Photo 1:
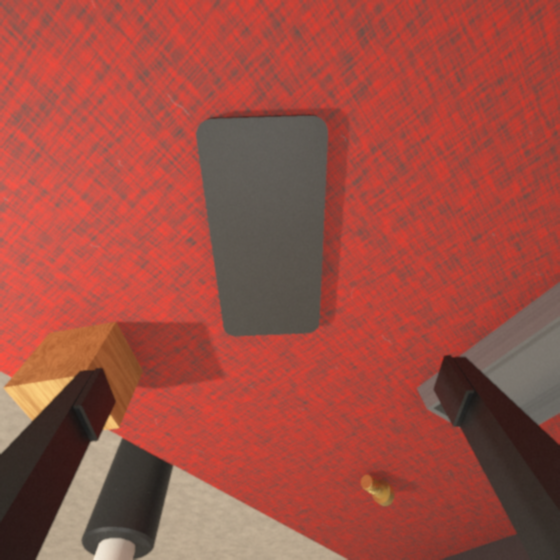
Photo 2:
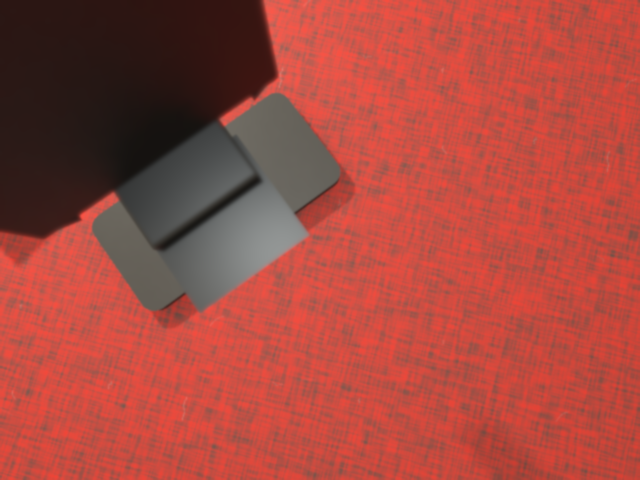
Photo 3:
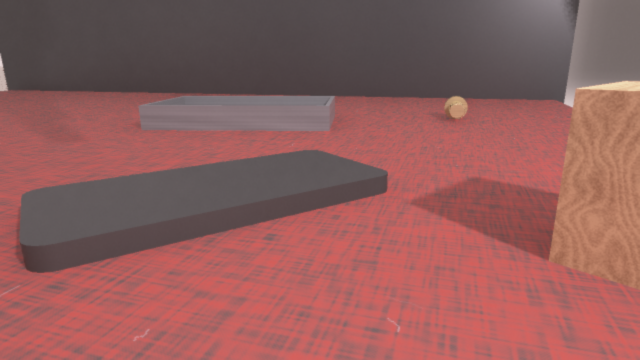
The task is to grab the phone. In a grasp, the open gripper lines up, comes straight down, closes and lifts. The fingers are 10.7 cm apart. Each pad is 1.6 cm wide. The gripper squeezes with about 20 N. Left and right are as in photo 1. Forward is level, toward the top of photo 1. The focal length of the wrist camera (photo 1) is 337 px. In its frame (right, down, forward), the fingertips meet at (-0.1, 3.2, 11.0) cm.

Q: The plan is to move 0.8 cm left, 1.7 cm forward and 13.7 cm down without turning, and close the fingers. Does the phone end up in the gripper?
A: Yes.

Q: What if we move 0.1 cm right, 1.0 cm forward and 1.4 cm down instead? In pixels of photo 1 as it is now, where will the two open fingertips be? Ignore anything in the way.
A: (122, 333) and (431, 323)

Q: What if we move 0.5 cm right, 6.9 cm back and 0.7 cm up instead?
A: (160, 514) and (417, 503)
